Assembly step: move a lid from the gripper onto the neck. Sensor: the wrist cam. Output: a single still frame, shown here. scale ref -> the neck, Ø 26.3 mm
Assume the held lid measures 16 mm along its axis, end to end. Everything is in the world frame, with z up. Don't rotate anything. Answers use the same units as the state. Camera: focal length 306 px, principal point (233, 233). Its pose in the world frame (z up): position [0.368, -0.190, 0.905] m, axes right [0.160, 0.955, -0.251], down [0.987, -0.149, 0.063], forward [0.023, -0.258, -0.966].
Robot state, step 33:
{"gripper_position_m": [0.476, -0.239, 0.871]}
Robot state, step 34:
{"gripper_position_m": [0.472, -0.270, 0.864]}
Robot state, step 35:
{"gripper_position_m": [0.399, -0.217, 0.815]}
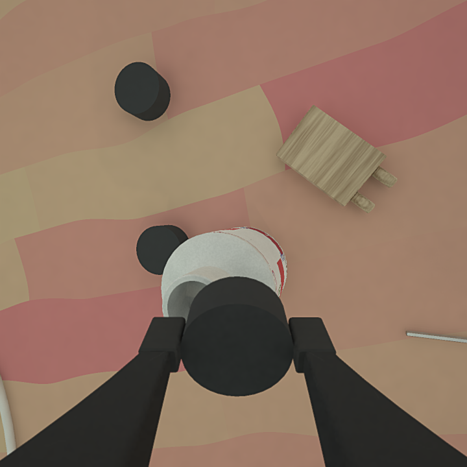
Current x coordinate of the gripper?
0.399

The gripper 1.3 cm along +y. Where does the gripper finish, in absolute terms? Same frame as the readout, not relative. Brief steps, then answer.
Now at [0.399, -0.217, 0.815]
Move by [0.000, 0.013, 0.000]
x: 0.399 + 0.000 = 0.399
y: -0.217 + 0.013 = -0.204
z: 0.815 + 0.000 = 0.815
Final answer: [0.399, -0.204, 0.815]

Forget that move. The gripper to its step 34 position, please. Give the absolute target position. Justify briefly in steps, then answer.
Now at [0.399, -0.217, 0.815]
Move by [0.073, -0.053, 0.049]
x: 0.399 + 0.073 = 0.472
y: -0.217 - 0.053 = -0.270
z: 0.815 + 0.049 = 0.864
Final answer: [0.472, -0.270, 0.864]
